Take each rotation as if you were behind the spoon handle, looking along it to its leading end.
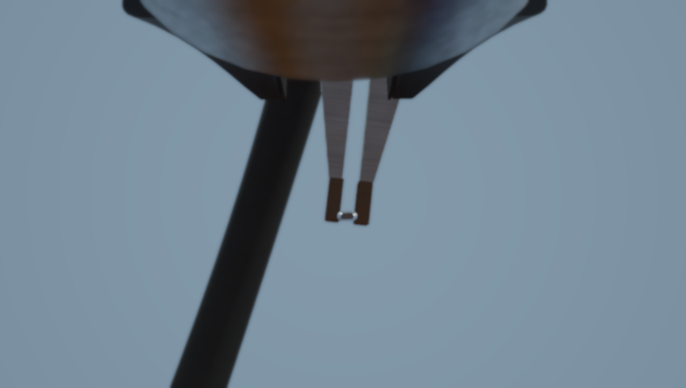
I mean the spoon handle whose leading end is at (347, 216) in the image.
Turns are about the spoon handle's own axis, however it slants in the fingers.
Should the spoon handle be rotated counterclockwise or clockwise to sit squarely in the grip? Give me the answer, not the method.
counterclockwise
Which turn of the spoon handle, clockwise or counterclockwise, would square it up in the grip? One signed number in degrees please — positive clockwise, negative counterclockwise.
-8
